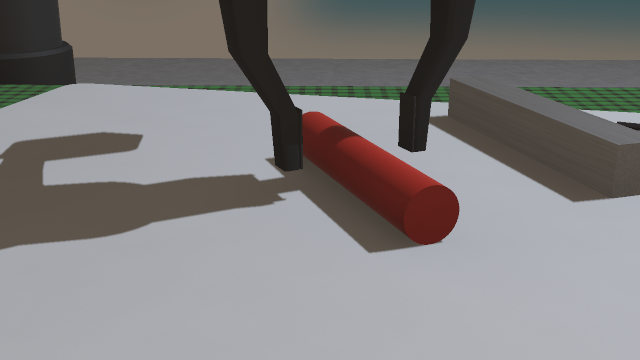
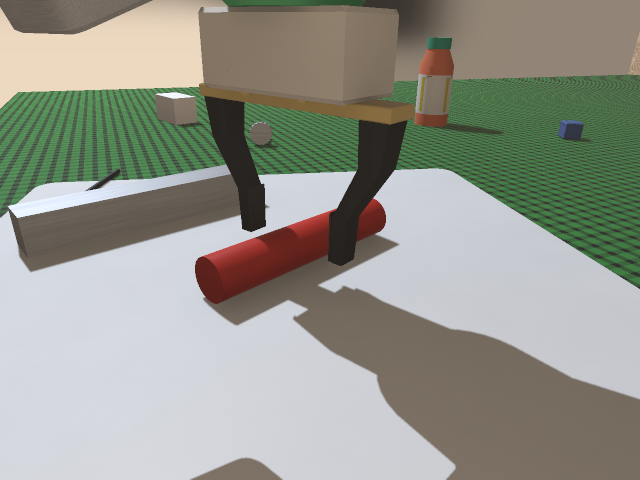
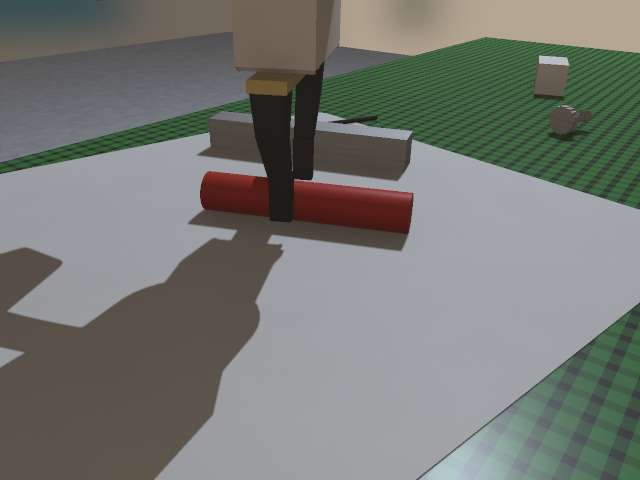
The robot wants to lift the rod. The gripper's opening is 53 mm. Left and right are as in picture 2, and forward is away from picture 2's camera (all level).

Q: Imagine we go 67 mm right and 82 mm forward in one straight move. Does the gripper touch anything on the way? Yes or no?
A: No
